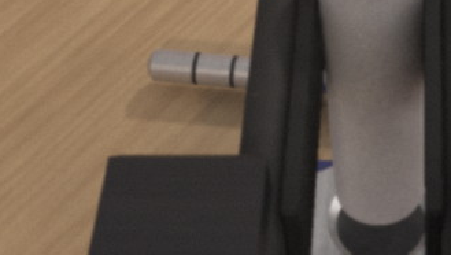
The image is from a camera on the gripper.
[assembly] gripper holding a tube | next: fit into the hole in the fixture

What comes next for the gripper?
It's lined up and straight, so push it straight in.
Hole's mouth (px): (380, 218)
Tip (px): (379, 186)
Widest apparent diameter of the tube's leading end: 88 px
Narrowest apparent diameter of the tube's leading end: 75 px
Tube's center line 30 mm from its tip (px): (373, 47)
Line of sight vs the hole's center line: 32 deg
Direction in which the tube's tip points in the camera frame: [0.00, 0.71, 0.70]
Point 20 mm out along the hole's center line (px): (377, 135)
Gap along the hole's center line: 8.1 mm
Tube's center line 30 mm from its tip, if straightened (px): (373, 47)
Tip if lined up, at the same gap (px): (379, 186)
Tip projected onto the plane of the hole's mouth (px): (380, 218)
